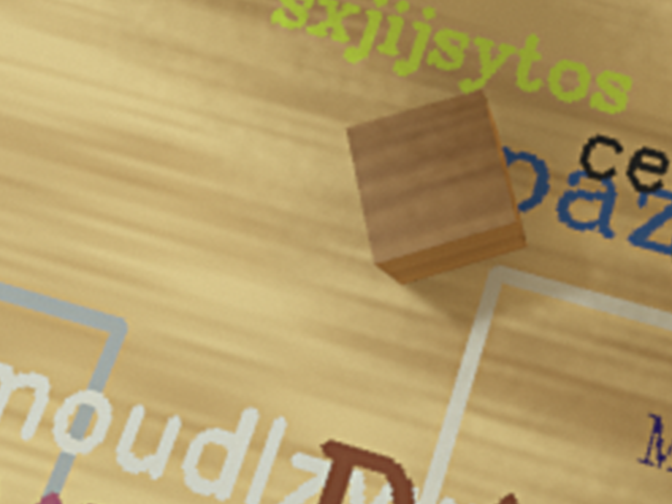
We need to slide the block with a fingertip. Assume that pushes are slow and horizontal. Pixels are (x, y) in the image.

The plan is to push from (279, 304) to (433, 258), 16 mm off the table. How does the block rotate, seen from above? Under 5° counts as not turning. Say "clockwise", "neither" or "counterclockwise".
counterclockwise
